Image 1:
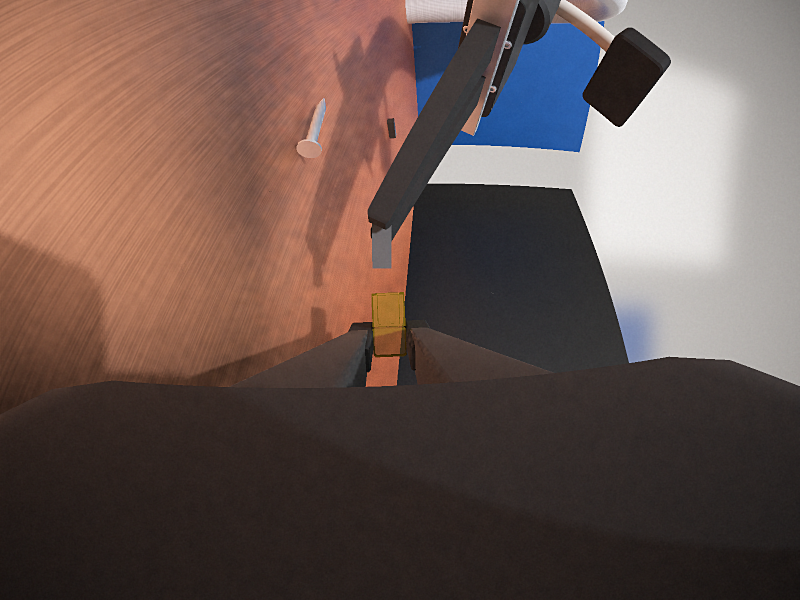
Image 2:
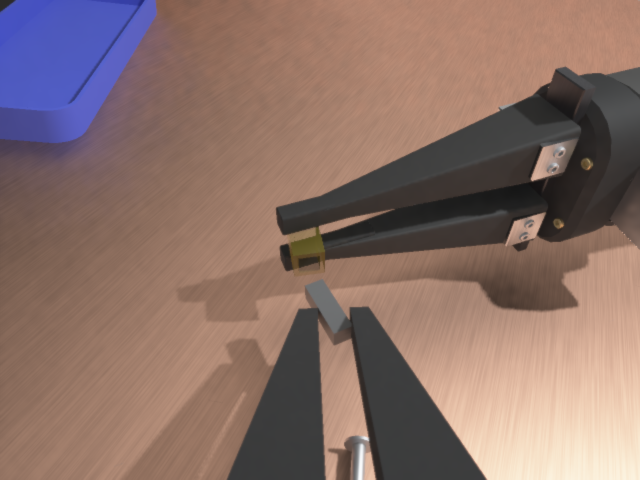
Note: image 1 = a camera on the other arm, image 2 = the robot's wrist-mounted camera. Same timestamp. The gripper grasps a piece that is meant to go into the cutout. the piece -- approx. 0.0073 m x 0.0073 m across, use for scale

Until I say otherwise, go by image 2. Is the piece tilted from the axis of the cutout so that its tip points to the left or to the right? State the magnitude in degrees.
Left, 16 deg
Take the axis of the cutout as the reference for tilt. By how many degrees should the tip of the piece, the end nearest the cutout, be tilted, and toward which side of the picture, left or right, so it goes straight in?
16° to the right
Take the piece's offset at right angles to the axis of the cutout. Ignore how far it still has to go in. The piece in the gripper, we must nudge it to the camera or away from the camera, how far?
To the camera, 1.8 mm.
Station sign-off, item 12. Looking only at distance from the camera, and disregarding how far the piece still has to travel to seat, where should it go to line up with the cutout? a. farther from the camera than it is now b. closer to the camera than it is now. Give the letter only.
b
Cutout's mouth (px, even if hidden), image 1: (387, 294)
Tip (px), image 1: (382, 267)
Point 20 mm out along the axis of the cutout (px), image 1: (385, 243)
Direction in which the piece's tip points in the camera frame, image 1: [0.00, 0.98, 0.22]
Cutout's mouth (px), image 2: (309, 264)
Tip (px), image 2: (313, 288)
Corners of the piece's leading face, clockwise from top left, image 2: (304, 285), (322, 278), (322, 291), (305, 298)
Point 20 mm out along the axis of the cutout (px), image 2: (318, 305)
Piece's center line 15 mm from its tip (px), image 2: (331, 317)
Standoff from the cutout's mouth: 10.6 mm
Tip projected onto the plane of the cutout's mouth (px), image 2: (309, 267)
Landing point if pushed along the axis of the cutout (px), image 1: (383, 294)
